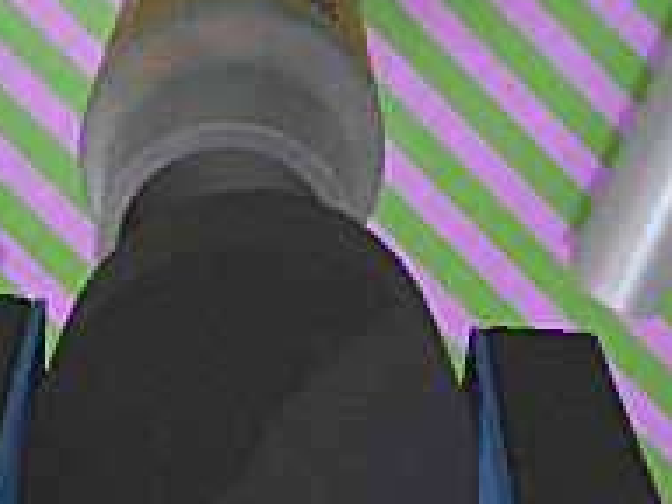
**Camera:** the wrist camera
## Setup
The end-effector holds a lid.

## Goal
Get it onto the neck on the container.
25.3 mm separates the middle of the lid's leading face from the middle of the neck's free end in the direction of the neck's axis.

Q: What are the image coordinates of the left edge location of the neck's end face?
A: x=97, y=249

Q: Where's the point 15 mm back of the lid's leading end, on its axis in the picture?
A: x=250, y=484

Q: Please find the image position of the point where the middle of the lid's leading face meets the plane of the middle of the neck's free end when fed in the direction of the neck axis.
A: x=254, y=238

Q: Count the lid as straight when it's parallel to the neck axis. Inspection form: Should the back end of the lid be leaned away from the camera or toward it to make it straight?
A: The back end should be leaned 12° away from the camera.

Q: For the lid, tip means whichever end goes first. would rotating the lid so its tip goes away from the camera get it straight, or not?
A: no

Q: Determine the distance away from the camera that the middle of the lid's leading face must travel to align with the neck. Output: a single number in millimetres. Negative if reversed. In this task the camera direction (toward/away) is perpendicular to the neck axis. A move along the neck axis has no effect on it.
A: 1.6

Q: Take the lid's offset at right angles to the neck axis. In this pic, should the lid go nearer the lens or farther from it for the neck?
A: Farther
